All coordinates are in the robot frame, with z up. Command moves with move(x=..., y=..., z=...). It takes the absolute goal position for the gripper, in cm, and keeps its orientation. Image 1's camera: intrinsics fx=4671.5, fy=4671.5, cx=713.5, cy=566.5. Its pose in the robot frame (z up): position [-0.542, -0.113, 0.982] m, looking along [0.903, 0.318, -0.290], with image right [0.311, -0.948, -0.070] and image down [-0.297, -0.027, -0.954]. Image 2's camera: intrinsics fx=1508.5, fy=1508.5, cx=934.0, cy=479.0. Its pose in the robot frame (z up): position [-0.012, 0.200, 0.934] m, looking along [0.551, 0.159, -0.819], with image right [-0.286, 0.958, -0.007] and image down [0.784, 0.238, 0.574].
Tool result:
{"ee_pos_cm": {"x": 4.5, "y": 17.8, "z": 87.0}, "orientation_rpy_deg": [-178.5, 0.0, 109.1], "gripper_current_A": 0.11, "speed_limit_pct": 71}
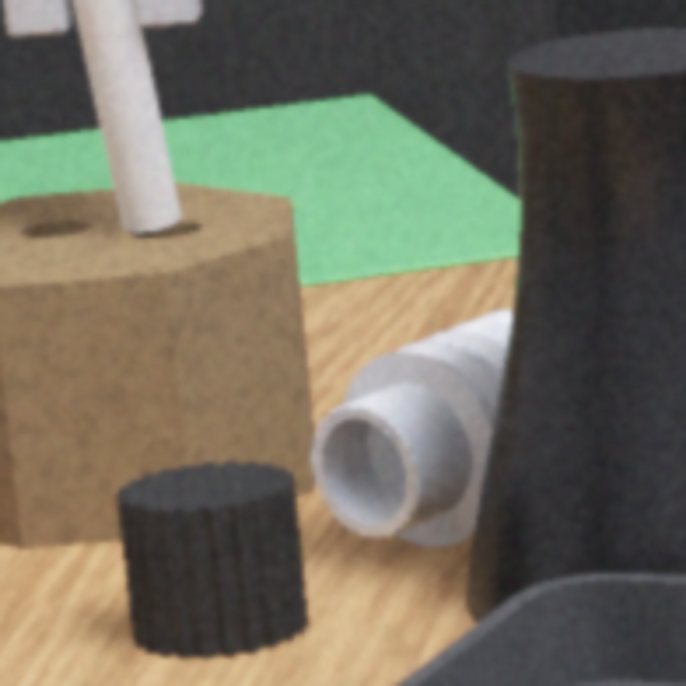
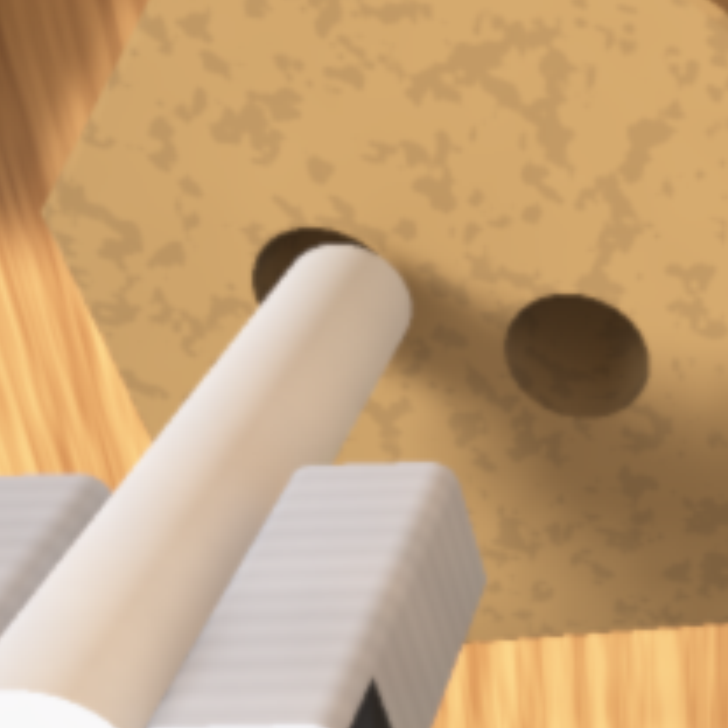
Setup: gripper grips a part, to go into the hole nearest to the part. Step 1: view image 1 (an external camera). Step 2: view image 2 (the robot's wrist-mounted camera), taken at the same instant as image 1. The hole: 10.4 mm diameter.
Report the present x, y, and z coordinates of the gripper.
{"x": 4.5, "y": 17.8, "z": 87.0}
